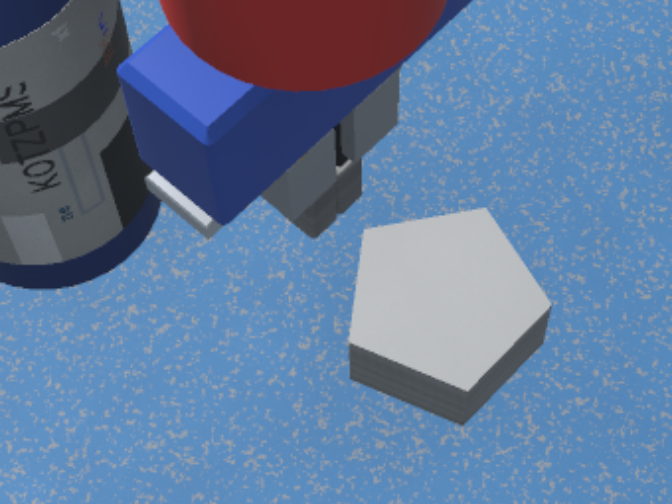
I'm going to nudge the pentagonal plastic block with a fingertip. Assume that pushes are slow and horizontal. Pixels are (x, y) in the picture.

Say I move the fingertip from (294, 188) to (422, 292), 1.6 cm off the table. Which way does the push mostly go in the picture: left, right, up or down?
right

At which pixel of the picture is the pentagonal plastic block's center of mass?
(441, 313)

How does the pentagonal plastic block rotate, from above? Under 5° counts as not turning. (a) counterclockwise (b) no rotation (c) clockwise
b
